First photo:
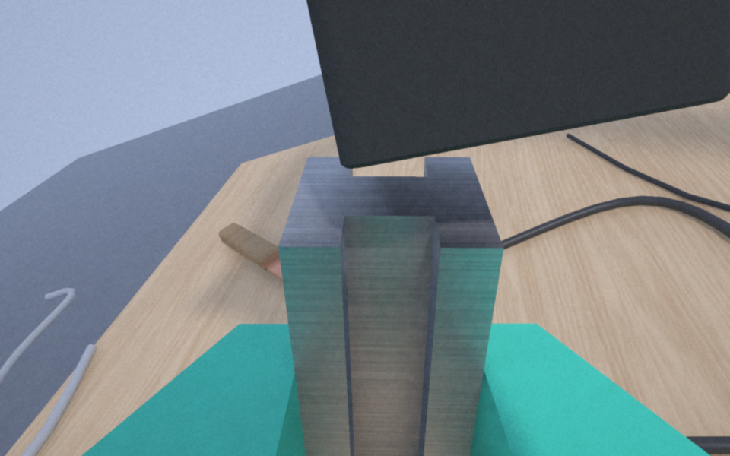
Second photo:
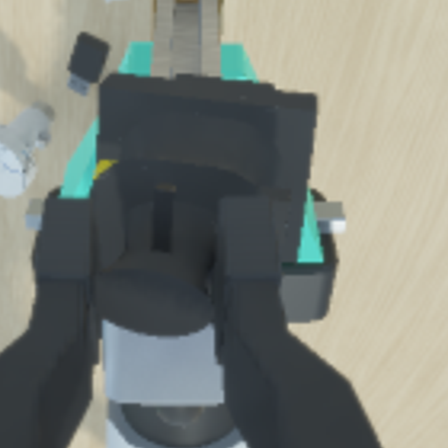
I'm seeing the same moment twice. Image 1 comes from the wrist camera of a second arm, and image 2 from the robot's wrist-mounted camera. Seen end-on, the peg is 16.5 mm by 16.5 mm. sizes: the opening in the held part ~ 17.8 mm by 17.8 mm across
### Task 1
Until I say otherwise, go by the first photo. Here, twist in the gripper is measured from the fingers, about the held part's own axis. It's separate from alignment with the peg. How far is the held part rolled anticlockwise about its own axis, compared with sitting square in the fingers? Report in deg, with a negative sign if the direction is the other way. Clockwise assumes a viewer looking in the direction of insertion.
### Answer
-2.3
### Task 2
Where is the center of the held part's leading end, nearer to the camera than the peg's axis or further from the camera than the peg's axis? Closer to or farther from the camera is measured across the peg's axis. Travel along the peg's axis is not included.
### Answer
Further
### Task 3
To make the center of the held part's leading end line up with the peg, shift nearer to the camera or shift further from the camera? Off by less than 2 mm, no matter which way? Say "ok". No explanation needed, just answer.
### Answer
ok
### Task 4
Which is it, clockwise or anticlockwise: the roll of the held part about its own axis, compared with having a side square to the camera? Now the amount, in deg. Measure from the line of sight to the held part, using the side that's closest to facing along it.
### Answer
Anticlockwise, 10.1°
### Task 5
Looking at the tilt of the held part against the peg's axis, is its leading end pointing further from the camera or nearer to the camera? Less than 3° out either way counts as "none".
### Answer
Nearer
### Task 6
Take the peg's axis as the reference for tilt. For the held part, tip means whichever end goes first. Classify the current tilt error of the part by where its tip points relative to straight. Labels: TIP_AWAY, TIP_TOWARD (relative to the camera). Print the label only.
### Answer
TIP_TOWARD
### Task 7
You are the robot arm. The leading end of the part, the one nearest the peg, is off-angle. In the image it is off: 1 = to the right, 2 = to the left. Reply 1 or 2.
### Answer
1
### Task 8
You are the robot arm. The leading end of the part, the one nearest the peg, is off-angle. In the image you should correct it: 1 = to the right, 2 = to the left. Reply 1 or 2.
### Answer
2
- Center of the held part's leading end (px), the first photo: (493,122)
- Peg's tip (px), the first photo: (389,194)
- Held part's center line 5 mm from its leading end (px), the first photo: (486,58)
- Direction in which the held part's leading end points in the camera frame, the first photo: [0.19, 0.95, 0.26]
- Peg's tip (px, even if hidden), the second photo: (185,109)
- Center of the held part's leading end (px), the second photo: (221,125)
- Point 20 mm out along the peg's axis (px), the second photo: (183,165)
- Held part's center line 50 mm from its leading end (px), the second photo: (176,236)
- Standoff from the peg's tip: 6 mm
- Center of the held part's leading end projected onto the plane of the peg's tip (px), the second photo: (220,108)
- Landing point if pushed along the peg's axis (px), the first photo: (484,192)
